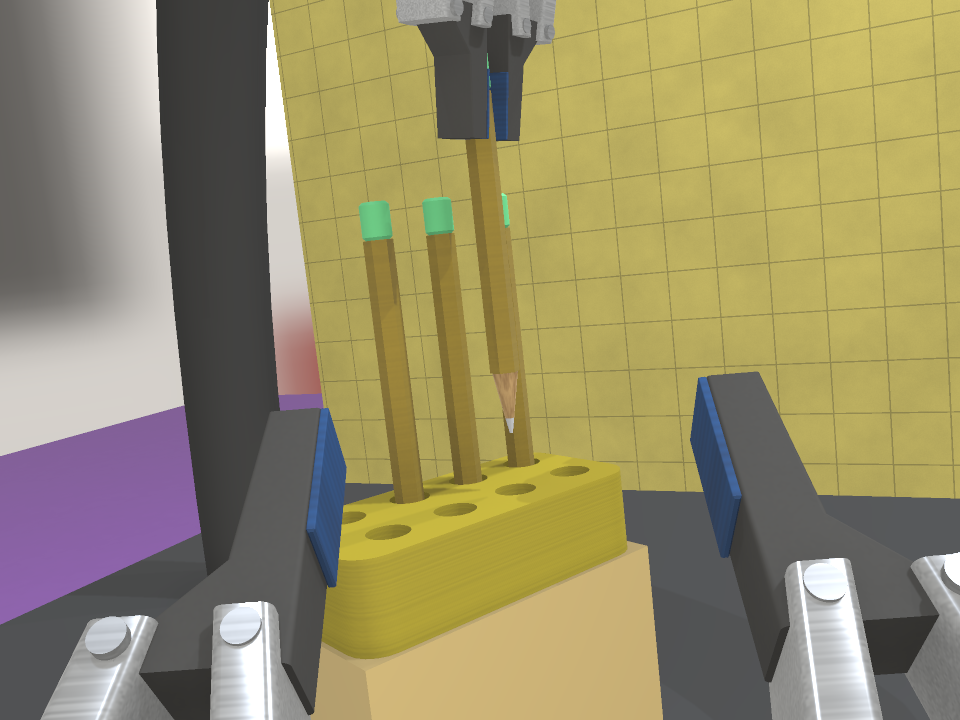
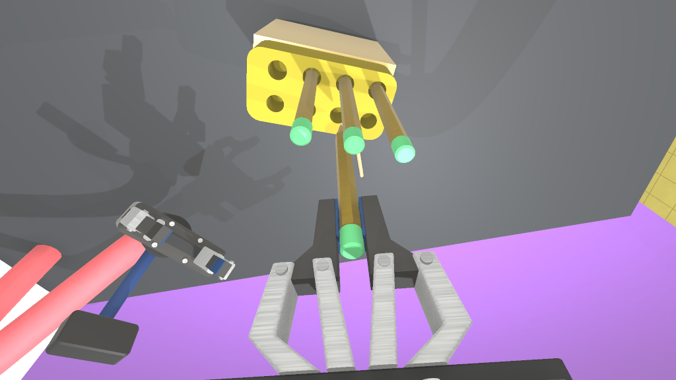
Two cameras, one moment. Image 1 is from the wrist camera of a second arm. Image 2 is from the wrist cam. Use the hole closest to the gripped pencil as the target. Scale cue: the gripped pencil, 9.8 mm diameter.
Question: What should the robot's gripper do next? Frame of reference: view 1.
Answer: It's lined up and straight, so guide it straight in.
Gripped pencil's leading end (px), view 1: [511, 432]
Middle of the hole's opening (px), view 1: [515, 489]
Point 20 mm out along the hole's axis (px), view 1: [509, 429]
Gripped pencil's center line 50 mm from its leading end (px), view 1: [495, 280]
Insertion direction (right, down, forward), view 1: [0.11, 0.99, 0.12]
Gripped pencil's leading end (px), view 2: [340, 124]
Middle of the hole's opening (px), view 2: [338, 115]
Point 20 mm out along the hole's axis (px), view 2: [339, 126]
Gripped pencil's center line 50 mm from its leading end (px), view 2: [344, 159]
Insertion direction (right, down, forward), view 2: [-0.02, -0.60, 0.80]
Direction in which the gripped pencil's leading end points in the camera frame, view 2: [-0.03, -0.60, 0.80]
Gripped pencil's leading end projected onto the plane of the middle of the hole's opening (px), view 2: [340, 115]
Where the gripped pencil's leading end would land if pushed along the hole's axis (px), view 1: [517, 488]
